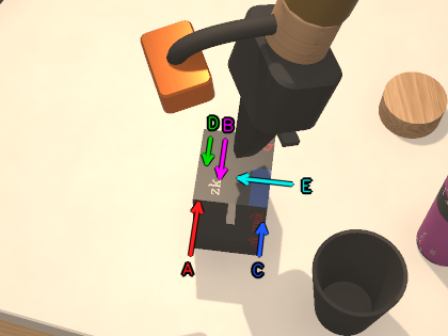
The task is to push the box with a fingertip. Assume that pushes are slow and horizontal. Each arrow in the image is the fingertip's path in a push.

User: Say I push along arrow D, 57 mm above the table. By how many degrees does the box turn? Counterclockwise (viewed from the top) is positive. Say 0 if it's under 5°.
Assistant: 16

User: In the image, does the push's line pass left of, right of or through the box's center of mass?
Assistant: Left of it

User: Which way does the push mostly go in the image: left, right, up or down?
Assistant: down

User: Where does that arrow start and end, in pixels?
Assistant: From (210, 138) to (206, 163)
